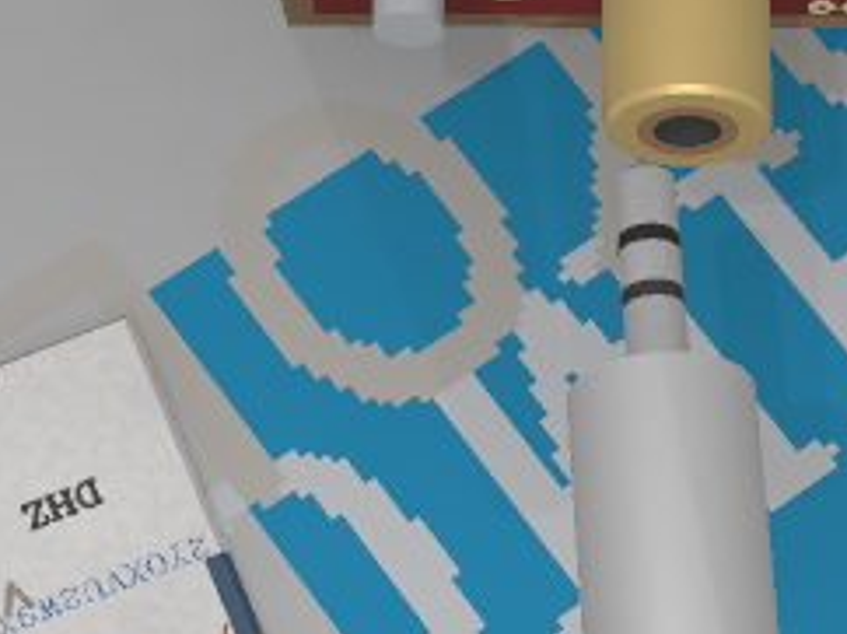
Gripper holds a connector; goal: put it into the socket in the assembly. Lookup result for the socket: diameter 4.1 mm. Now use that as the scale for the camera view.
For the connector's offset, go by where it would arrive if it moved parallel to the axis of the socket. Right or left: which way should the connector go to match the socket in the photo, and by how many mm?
Right, 2.6 mm
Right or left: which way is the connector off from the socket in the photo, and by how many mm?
Left, 2.6 mm
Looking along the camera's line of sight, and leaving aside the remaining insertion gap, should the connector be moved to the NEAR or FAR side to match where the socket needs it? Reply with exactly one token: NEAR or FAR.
FAR
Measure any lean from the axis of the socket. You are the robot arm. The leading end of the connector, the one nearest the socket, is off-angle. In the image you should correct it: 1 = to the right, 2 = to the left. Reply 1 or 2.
1
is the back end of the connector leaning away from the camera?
no
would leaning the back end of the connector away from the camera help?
yes
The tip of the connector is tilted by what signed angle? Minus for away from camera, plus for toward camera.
-4°
